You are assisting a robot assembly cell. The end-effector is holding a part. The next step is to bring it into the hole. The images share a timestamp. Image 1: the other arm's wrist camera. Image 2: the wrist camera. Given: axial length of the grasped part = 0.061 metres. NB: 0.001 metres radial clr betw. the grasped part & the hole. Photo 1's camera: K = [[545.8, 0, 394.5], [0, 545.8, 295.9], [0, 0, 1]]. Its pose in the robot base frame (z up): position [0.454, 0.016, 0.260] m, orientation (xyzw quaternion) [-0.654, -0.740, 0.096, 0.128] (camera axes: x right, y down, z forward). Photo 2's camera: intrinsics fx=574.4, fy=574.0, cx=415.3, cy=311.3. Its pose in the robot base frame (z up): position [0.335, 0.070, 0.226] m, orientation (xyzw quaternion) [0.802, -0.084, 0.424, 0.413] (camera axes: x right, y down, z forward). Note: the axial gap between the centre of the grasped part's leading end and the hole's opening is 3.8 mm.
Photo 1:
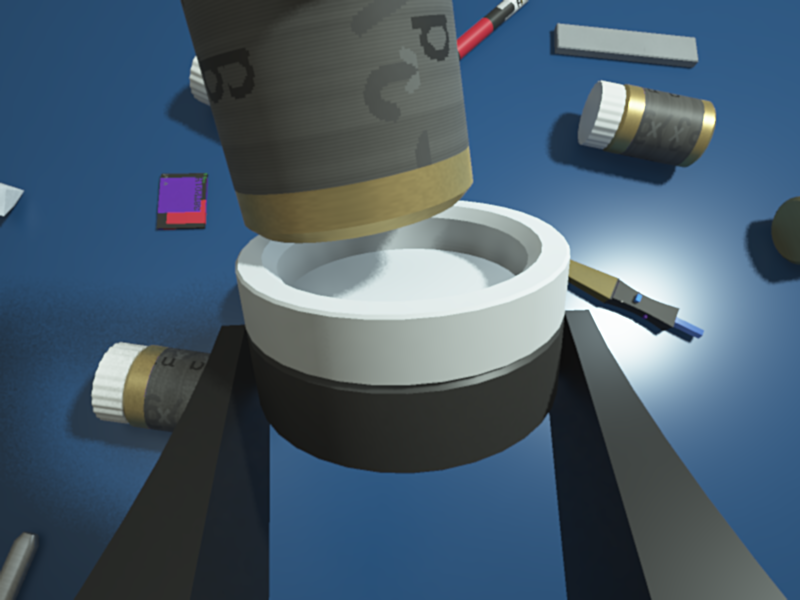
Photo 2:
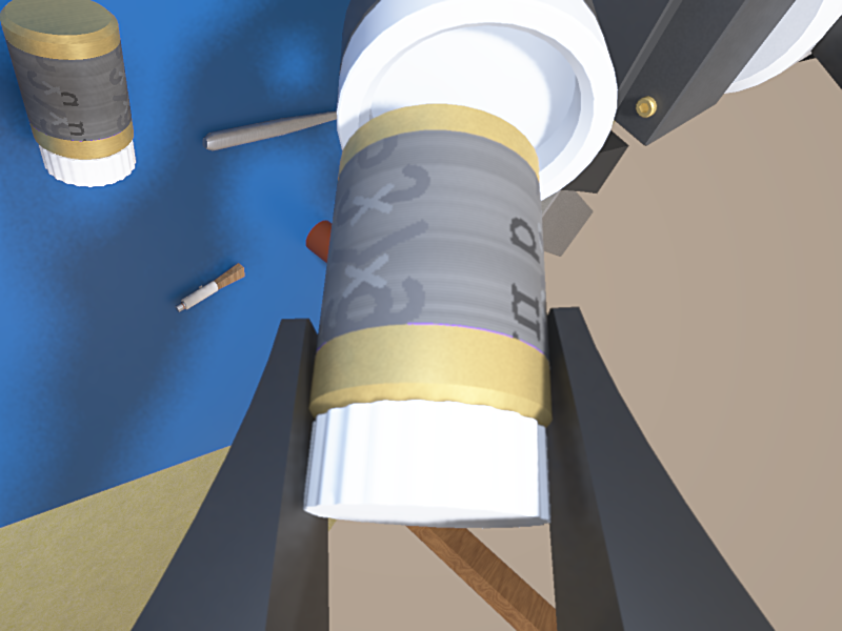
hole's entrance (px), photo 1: (400, 241)
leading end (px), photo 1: (361, 209)
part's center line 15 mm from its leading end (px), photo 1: (341, 111)
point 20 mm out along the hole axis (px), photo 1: (394, 103)
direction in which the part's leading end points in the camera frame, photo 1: [0.17, 0.91, 0.37]
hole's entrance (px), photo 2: (474, 131)
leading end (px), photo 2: (439, 167)
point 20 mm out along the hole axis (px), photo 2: (484, 217)
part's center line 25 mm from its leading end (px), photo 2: (434, 289)
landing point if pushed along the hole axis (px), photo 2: (438, 152)
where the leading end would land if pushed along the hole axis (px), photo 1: (362, 232)
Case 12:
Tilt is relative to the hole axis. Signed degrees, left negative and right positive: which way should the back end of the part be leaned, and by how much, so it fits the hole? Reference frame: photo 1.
+7°
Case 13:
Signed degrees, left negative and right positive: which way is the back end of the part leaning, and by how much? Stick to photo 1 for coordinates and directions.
-7°
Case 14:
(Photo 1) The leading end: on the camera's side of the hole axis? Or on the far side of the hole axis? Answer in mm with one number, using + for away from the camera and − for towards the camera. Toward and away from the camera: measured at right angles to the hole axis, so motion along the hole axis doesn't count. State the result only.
6
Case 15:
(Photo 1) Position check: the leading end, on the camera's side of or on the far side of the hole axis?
far side
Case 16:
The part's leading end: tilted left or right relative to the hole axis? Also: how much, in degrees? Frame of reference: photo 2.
5 degrees right
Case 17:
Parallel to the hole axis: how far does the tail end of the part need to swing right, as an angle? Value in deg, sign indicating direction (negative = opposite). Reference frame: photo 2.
5
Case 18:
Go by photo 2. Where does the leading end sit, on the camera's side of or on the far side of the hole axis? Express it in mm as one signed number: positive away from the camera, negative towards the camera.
4
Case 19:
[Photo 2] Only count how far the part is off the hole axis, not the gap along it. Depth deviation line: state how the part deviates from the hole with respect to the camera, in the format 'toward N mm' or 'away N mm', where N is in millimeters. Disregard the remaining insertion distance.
away 4 mm
